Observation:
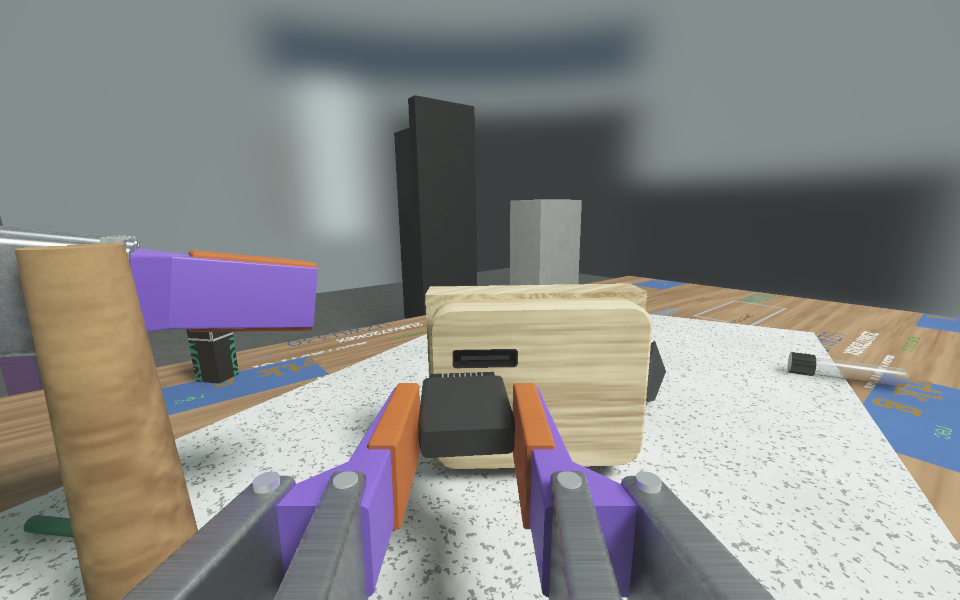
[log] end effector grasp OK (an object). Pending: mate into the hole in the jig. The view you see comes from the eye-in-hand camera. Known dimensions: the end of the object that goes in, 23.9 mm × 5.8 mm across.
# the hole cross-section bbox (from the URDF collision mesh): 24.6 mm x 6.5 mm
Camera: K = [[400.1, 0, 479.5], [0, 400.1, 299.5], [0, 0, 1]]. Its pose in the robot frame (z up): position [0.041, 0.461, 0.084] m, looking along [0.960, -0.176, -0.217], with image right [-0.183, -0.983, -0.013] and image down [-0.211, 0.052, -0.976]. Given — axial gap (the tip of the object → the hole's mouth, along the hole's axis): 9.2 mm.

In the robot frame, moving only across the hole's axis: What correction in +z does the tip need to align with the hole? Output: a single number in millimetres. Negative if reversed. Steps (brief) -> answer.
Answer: Move right ≈ 8.8 mm, along [-0.17, -0.99, -0.01]
Move away from the camera ≈ -4.7 mm, along [0.00, 0.01, -1.00]
z: 8.8 × -0.01 + -4.7 × -1.0 = 4.6 mm
So: 4.6

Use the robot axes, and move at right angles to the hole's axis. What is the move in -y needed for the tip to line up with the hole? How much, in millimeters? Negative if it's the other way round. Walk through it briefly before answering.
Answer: Move right ≈ 8.8 mm, along [-0.17, -0.99, -0.01]
Move away from the camera ≈ -4.7 mm, along [0.00, 0.01, -1.00]
y: 8.8 × -0.99 + -4.7 × 0.01 = -8.8 mm
So: 8.8

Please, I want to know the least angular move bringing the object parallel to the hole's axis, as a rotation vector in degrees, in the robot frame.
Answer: [1, 4, -4]

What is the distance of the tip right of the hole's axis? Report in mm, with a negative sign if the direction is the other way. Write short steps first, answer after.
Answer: Tip at [462, 379], hole at [485, 358]
Gap along the axis ≈ 9.2 mm
Pushed straight in, it lands at [462, 369]
Its miss has a component of 22.4 px left
Scale that way ≈ 2.54 px/mm
Offset = 22.4 / 2.54 = 8.8 mm
So: -8.8

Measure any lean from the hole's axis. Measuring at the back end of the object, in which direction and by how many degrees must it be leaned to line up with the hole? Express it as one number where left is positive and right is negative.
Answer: +4°

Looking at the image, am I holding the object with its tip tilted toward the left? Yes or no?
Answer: Yes

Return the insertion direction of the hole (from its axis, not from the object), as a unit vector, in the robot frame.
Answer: [0.99, -0.17, 0.00]

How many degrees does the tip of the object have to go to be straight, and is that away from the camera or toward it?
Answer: 4°, away from the camera

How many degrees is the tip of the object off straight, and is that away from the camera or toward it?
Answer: 4°, toward the camera

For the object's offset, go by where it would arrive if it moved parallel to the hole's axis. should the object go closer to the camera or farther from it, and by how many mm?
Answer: closer to the camera, 4.7 mm

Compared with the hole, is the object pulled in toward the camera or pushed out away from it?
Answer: Pushed out

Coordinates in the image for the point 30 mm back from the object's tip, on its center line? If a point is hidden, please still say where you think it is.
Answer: [466, 426]

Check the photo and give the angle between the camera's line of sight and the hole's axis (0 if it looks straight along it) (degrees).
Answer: 21°

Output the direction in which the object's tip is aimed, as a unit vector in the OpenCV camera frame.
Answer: [-0.09, -0.28, 0.96]

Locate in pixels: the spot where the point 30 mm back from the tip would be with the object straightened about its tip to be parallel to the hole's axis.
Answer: [459, 420]

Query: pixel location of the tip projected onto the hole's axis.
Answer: [485, 367]
